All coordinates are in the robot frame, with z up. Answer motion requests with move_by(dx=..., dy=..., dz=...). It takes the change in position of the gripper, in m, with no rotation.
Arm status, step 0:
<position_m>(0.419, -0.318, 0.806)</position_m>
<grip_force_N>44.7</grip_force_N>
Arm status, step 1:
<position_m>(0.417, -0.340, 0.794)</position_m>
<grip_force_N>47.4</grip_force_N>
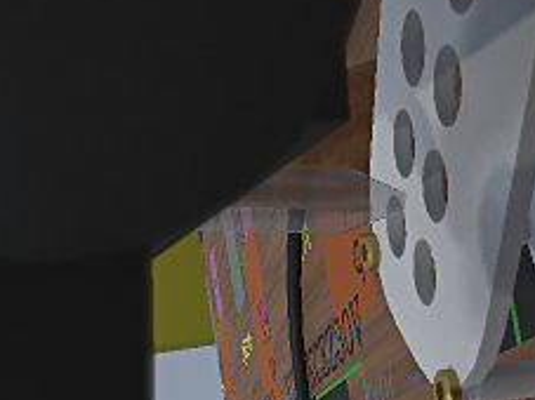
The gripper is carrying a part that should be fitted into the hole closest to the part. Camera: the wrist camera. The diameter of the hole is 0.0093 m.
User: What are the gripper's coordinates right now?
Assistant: (0.417, -0.340, 0.794)
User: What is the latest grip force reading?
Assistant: 47.4 N
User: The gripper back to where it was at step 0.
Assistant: move_by(dx=0.002, dy=0.022, dz=0.012)
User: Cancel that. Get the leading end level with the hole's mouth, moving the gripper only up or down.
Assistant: move_by(dx=0.000, dy=0.000, dz=-0.005)
